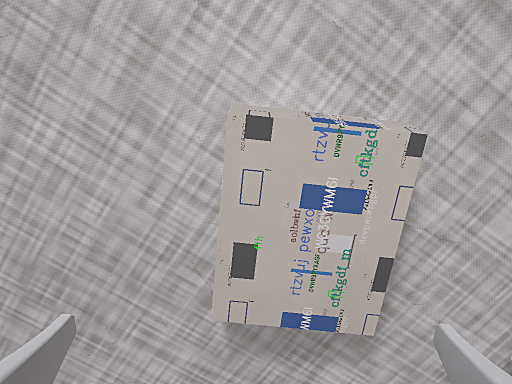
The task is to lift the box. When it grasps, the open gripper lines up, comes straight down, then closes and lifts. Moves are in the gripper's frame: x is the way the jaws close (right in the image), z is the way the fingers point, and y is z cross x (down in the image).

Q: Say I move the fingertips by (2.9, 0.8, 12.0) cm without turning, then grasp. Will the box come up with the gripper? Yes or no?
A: Yes

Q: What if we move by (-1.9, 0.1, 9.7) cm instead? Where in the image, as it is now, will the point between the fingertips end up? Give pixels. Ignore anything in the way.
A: (221, 204)

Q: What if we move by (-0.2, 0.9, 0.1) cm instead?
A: (249, 347)

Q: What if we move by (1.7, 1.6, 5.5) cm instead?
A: (293, 273)

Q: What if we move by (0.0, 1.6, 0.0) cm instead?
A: (253, 369)
